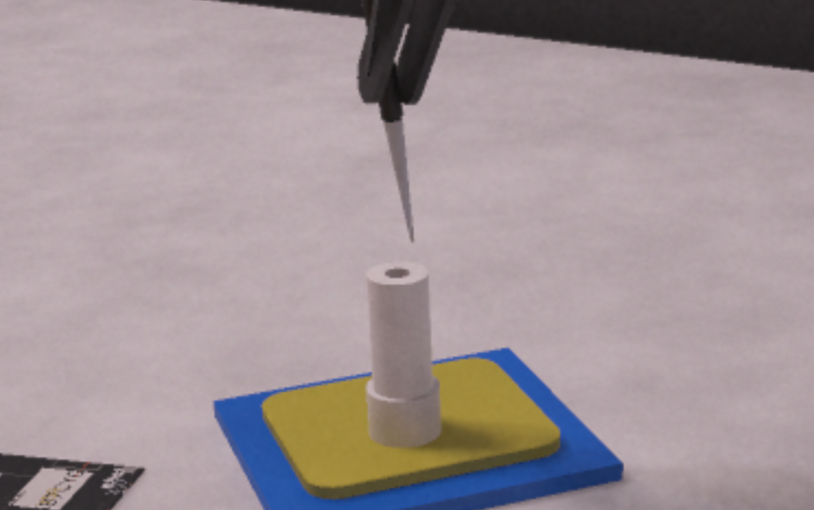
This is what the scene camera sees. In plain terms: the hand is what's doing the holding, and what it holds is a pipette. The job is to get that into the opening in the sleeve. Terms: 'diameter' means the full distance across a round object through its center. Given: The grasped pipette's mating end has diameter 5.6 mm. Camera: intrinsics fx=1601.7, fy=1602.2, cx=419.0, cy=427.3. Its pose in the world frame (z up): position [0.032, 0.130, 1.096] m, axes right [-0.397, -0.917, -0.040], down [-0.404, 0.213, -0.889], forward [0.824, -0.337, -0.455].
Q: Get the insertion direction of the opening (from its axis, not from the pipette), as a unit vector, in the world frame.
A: [0.00, 0.00, -1.00]
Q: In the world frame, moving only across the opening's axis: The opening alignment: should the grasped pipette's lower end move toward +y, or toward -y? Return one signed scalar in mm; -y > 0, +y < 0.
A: -4.5
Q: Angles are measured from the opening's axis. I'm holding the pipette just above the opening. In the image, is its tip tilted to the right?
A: Yes
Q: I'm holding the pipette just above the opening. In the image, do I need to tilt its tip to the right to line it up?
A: No
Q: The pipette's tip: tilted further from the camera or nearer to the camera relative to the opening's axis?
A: Nearer
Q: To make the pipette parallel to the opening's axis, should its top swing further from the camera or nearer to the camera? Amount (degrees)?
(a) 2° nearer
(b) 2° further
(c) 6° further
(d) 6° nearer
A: d
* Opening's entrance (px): (397, 273)
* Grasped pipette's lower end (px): (412, 241)
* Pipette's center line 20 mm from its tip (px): (401, 173)
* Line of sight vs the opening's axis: 68°
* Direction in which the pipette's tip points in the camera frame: [0.15, 0.92, 0.36]
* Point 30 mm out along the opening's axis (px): (392, 173)
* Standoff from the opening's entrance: 9.3 mm
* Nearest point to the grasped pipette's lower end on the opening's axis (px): (395, 242)
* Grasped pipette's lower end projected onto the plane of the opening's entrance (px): (413, 272)
